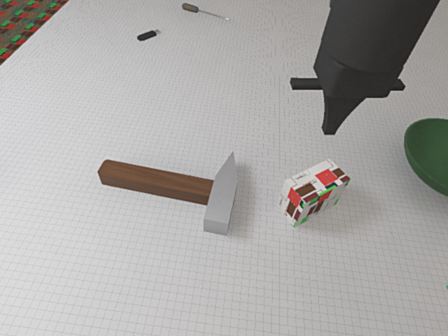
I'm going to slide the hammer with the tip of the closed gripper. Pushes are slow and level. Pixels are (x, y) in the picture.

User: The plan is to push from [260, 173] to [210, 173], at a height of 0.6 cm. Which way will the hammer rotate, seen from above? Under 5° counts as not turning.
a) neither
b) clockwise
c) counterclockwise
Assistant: c
